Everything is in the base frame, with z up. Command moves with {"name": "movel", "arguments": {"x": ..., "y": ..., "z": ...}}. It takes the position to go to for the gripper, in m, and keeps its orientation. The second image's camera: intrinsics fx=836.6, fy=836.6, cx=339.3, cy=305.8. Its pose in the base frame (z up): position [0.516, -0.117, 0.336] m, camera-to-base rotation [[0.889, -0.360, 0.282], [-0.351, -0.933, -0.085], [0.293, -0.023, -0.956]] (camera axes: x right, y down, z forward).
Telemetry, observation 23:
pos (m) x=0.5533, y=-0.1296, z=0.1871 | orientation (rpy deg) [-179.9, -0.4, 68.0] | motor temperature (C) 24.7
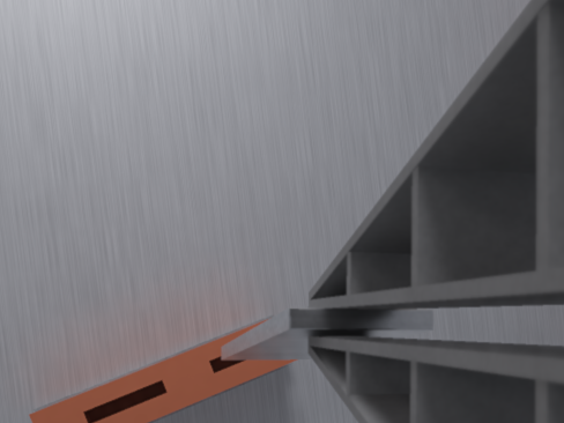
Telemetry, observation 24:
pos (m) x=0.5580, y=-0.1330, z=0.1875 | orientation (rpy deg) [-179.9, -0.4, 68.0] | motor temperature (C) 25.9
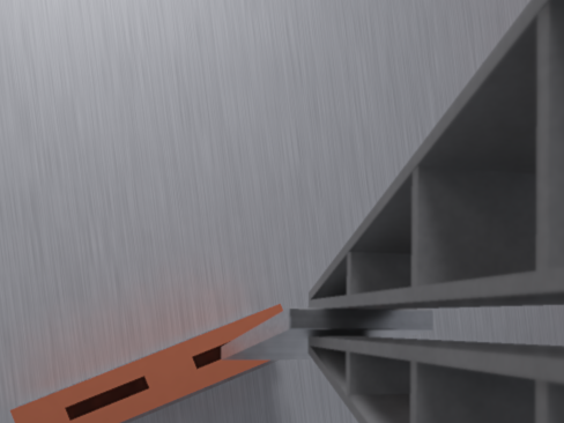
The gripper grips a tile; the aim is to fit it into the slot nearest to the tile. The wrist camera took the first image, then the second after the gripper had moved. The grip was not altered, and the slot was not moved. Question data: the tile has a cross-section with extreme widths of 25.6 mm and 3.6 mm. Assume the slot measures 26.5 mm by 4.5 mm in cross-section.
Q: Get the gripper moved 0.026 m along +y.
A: {"name": "movel", "arguments": {"x": 0.5580, "y": -0.1070, "z": 0.1875}}
